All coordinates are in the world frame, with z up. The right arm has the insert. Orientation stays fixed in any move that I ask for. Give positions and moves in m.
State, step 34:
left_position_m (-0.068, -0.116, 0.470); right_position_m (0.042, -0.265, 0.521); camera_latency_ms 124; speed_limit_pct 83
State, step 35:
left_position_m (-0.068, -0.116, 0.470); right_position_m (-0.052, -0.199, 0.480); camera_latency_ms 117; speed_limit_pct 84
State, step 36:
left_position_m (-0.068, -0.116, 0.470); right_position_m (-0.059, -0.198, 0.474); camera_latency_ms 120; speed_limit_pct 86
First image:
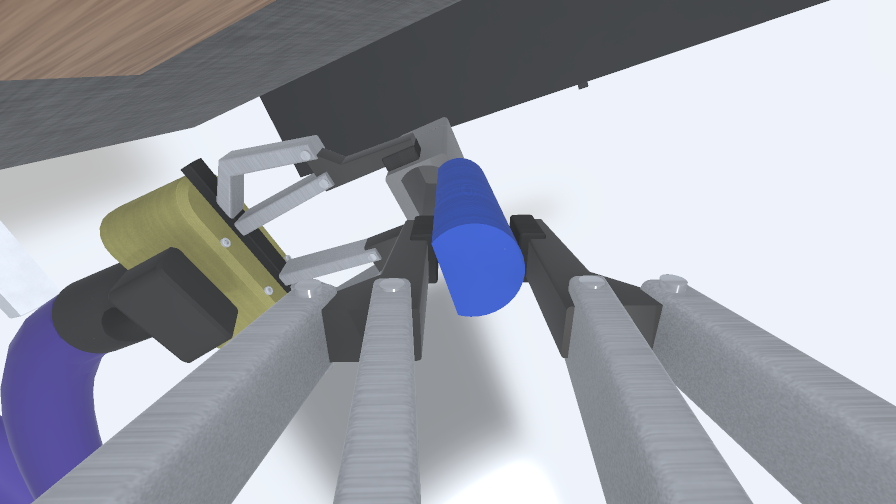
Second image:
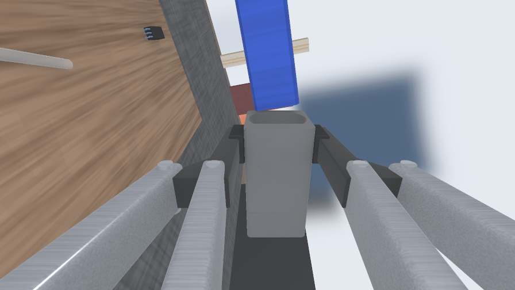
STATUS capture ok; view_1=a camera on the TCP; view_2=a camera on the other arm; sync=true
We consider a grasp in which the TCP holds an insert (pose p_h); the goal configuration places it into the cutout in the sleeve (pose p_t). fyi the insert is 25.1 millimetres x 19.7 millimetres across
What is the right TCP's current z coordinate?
0.474 m
